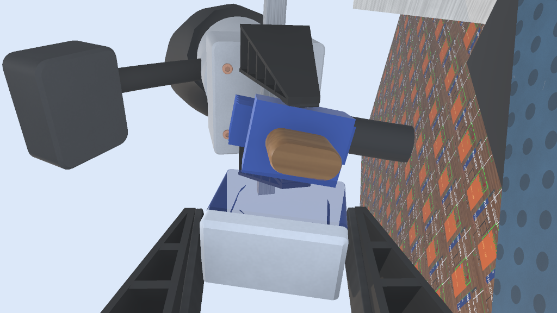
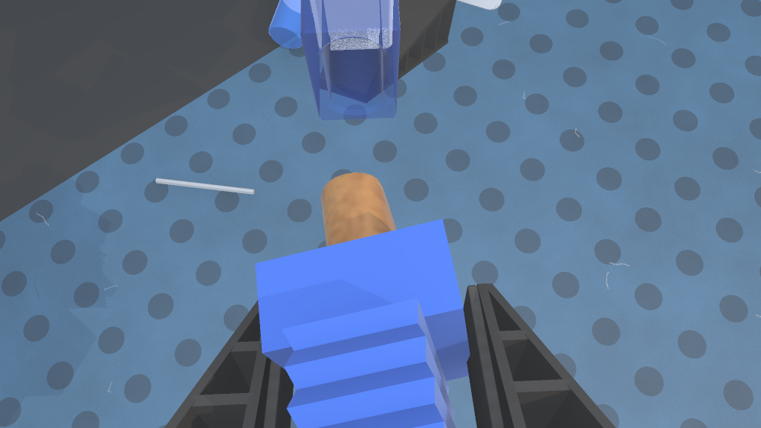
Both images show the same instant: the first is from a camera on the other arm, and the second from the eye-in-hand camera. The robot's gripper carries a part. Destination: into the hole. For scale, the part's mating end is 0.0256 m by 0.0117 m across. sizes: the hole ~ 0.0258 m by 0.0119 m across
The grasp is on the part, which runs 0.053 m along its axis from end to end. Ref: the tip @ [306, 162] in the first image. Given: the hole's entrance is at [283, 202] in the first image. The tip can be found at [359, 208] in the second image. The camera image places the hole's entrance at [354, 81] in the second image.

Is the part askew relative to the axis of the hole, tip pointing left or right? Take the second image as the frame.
left

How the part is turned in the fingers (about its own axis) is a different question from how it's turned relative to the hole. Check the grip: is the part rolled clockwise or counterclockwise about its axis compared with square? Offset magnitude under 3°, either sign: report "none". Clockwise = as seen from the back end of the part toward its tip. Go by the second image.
counterclockwise

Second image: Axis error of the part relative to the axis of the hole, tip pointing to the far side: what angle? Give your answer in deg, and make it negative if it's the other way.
14

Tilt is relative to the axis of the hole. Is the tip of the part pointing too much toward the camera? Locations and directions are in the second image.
No

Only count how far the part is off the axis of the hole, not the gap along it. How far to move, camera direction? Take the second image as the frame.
4.9 mm toward the camera.

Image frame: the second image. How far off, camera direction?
4.9 mm too far from the camera.

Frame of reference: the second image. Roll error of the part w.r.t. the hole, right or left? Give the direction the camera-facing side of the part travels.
left

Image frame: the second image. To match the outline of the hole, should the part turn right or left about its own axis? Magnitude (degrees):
9° right
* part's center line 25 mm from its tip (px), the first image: [295, 140]
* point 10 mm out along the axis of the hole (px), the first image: [287, 184]
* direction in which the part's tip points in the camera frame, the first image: [0.11, 0.34, -0.93]
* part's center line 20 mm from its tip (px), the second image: [375, 301]
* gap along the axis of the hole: 26.1 mm
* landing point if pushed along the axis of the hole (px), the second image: [356, 94]
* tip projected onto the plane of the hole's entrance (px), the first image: [301, 205]
